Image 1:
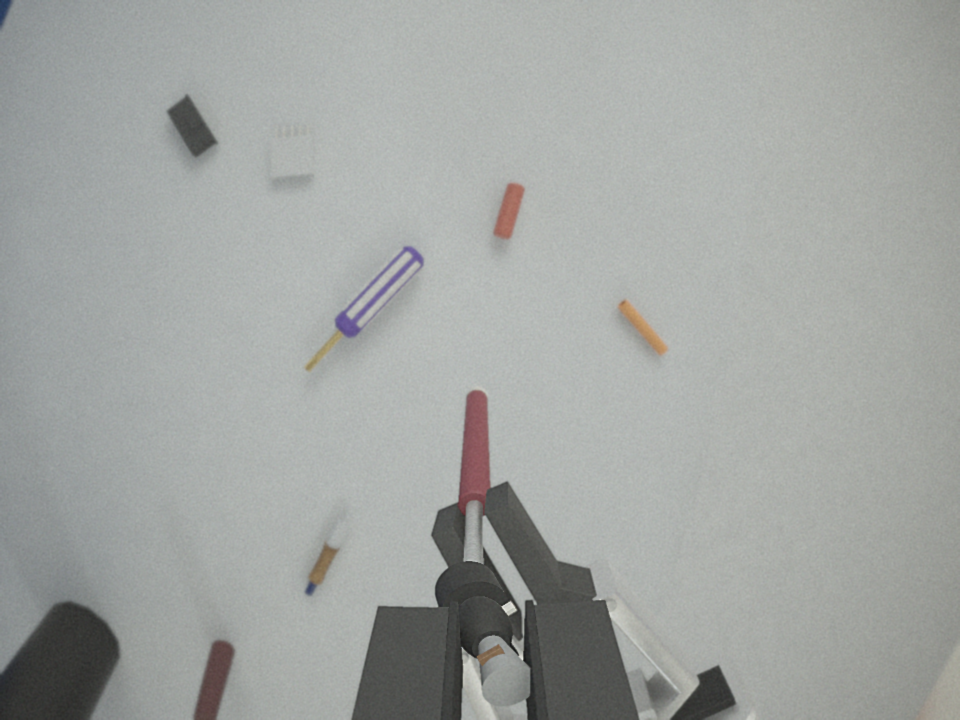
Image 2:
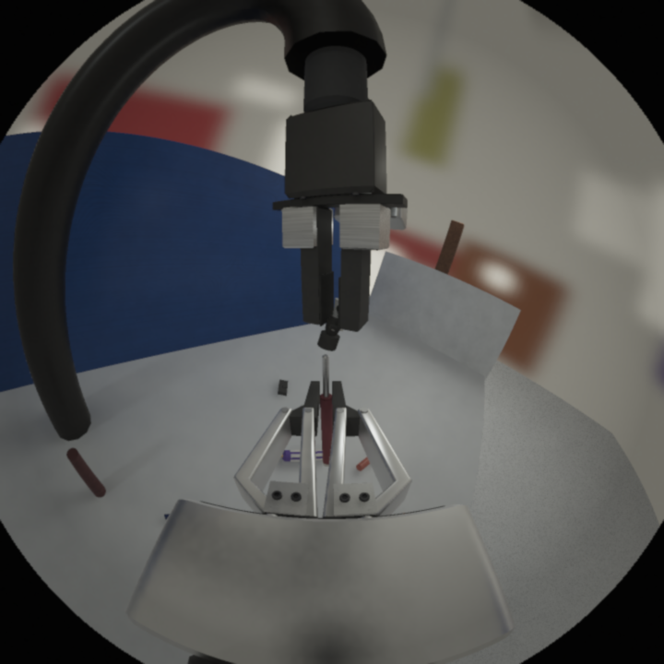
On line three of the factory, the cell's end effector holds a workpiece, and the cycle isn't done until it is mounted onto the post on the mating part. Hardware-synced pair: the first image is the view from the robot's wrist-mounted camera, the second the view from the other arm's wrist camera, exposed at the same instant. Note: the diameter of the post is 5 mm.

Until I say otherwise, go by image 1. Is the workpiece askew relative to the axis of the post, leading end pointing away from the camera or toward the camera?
away

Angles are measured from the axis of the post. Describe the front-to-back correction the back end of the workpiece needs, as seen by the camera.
Leaning away from the camera

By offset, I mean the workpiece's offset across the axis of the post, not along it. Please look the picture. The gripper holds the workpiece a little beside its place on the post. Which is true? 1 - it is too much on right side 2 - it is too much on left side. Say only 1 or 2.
2

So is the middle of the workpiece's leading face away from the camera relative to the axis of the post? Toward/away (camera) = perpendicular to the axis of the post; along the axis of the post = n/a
no

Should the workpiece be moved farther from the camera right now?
Yes

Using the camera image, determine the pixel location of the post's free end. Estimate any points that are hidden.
(472, 589)

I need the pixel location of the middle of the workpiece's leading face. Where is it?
(465, 588)

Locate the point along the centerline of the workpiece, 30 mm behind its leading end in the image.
(500, 665)

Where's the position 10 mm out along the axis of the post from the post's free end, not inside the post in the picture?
(472, 618)

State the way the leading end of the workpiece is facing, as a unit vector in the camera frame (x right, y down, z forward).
[-0.23, -0.06, 0.97]

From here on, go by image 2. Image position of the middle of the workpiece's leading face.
(326, 346)

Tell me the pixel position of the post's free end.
(325, 355)

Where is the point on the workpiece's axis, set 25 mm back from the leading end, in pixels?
(336, 315)

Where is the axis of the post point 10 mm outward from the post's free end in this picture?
(325, 343)

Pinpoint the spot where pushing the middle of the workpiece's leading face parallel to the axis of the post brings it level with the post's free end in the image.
(326, 352)

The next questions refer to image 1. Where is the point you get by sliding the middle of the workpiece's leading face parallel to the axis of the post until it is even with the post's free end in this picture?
(466, 575)

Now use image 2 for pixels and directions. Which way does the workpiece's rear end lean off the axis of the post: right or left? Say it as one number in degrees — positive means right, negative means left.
18

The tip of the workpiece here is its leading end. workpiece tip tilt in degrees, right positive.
-18
